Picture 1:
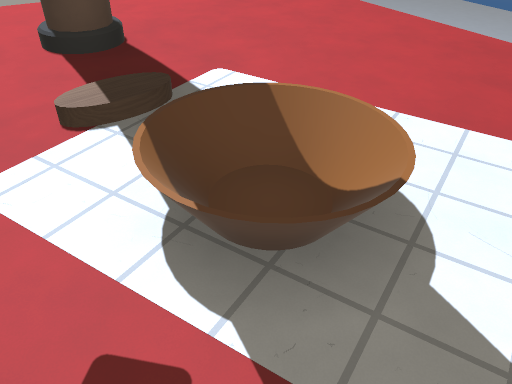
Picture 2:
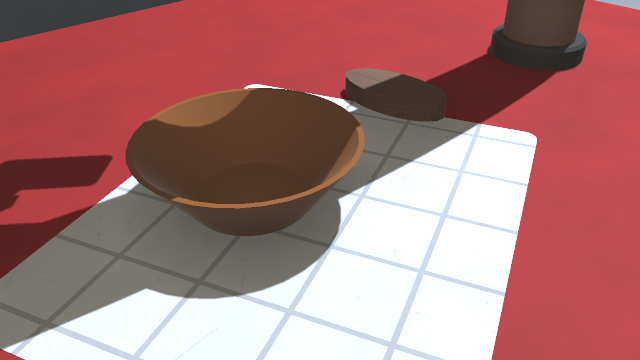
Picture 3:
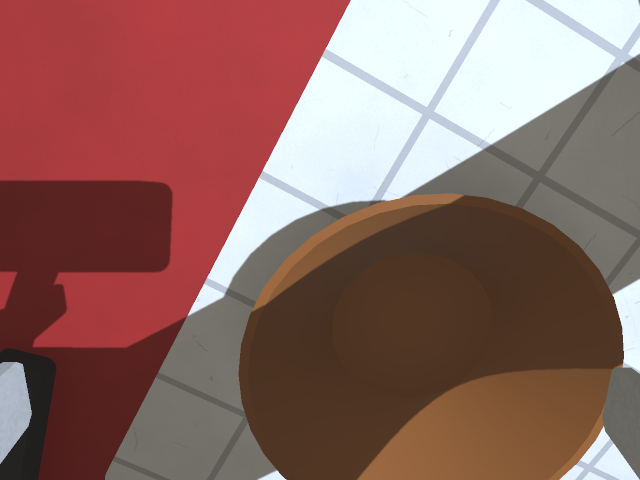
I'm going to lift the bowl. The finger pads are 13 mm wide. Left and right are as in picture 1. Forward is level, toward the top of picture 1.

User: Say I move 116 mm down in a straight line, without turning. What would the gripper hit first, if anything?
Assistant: The bowl
